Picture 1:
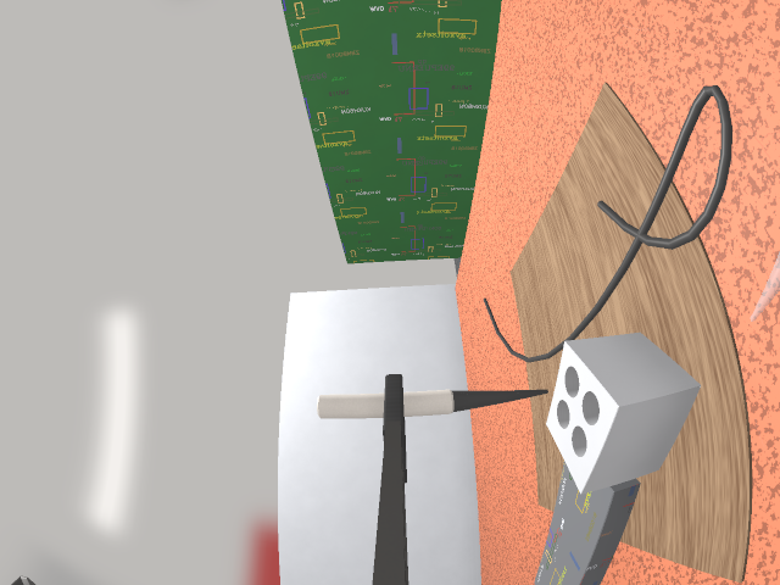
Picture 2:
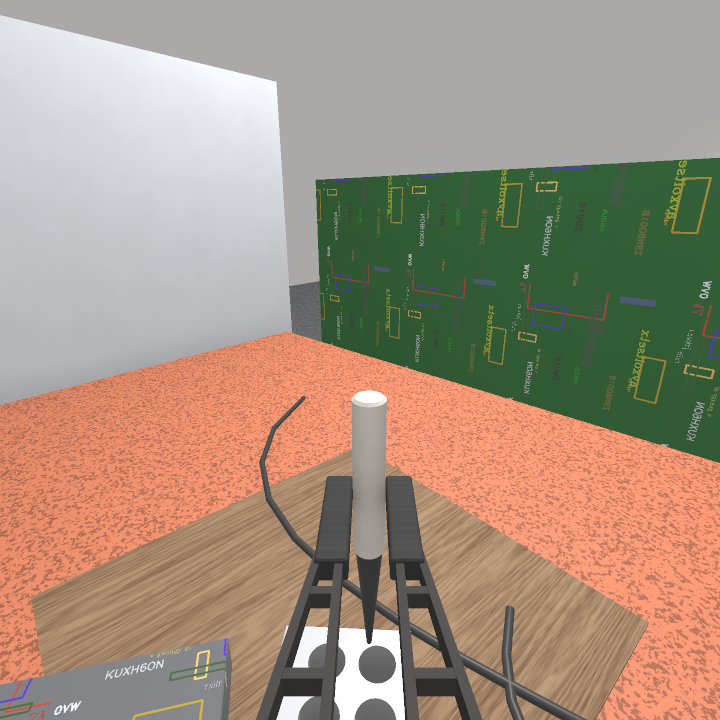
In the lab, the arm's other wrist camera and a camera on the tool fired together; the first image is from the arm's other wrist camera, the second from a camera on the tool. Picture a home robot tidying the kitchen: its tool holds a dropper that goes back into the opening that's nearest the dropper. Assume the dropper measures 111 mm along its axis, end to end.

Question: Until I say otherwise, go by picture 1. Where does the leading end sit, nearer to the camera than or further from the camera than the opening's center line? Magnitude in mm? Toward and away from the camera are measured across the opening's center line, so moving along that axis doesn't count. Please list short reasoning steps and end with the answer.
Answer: Picture 1: leading end at (547, 391), opening at (571, 382)
Picture 2: leading end at (369, 641), opening at (377, 663)
Let g be the gap along the axis, d the offset away from picture 1's camera, and s the offset downward in picture 1
s ≈ 2.9 mm
In picture 1 it looks 12.8 mm out along the axis: 0.89 g + 0.46 d = 12.8
In picture 2 it looks -3.4 mm across the axis (right is positive): -0.61 d - 0.79 s = -3.4
Solving: g = 13.4 mm, d = 1.8 mm
Answer: Further, 1.8 mm
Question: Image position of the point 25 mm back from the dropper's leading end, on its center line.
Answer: (500, 397)
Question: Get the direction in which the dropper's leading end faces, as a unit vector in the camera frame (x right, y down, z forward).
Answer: [1.00, -0.05, -0.02]
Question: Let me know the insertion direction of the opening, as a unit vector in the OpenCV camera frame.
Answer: [1.00, -0.05, -0.02]
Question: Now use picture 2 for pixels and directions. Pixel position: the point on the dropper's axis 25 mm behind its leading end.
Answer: (369, 595)
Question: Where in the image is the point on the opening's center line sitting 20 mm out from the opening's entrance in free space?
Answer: (377, 629)
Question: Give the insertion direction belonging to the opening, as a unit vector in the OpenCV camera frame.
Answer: [0.00, 0.94, 0.33]
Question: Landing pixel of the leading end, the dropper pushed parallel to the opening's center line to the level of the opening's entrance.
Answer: (369, 664)
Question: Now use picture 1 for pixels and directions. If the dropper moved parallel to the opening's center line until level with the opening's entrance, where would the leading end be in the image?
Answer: (570, 387)
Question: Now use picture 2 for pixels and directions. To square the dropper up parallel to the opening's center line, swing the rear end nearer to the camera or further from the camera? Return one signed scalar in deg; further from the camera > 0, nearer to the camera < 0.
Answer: 0
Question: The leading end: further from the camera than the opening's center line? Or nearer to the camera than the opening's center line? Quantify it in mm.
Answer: Nearer, 0.3 mm
